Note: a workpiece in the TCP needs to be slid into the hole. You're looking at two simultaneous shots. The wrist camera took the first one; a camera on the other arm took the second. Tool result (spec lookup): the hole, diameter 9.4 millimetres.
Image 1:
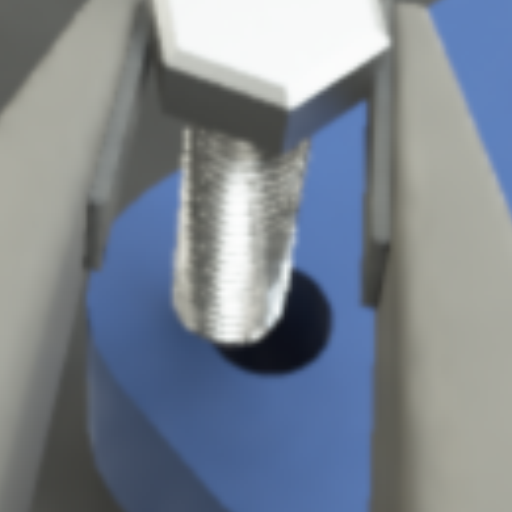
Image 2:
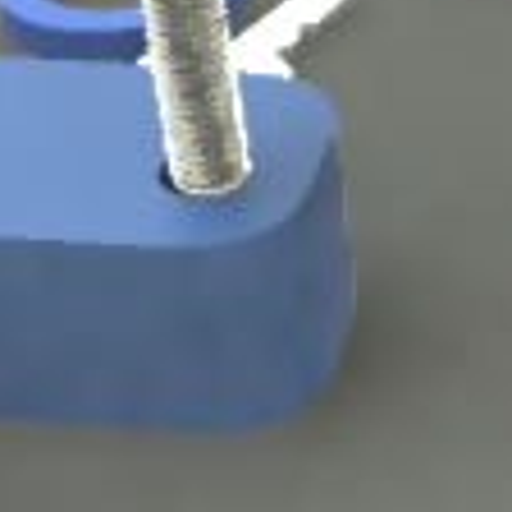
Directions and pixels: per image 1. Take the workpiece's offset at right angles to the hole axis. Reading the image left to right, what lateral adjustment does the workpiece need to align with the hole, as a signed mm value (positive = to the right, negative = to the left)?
+3.2 mm
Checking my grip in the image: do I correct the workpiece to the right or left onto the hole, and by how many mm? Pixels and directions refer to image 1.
Right, 3.2 mm
